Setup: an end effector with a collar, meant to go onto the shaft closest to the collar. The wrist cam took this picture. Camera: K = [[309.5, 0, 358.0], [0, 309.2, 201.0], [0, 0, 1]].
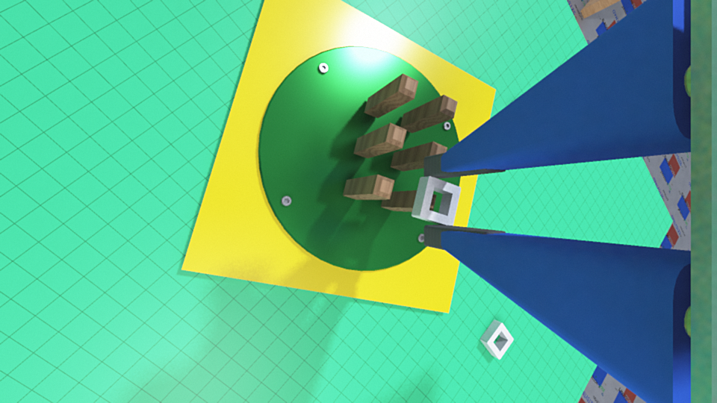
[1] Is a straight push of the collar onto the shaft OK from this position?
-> Yes. It's lined up and straight, so slide it straight on.
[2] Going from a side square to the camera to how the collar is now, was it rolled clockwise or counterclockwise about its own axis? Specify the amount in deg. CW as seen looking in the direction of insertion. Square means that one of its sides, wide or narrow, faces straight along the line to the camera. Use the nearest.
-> 15° clockwise
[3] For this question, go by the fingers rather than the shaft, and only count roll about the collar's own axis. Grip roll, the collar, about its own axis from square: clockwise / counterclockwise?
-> Clockwise
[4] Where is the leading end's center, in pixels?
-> (431, 201)
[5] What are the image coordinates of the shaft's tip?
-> (429, 201)
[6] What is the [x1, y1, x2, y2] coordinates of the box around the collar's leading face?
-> [410, 176, 451, 225]
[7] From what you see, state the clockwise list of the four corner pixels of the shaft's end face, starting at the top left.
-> (426, 194), (435, 197), (432, 208), (424, 205)
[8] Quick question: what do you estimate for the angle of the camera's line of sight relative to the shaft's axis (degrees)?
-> 37
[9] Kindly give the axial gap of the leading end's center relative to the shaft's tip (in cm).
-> 0.11
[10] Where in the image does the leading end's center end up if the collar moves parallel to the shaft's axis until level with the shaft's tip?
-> (429, 201)
